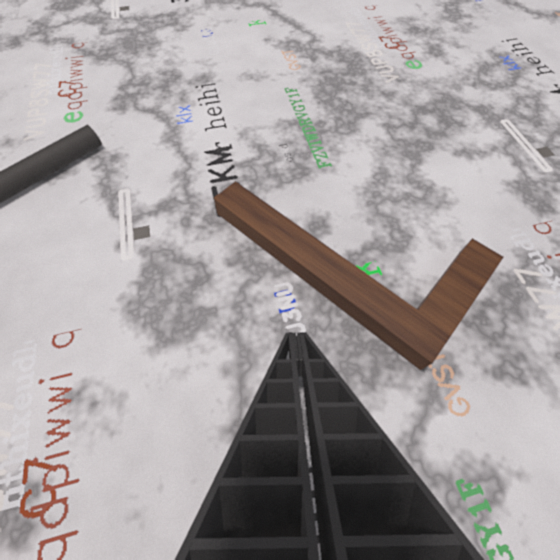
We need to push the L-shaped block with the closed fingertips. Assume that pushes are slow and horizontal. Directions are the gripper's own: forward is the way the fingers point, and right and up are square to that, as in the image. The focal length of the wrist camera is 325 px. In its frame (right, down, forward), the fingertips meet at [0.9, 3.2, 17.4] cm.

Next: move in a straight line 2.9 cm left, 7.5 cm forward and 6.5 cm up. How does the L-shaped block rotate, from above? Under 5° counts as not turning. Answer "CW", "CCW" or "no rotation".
CW
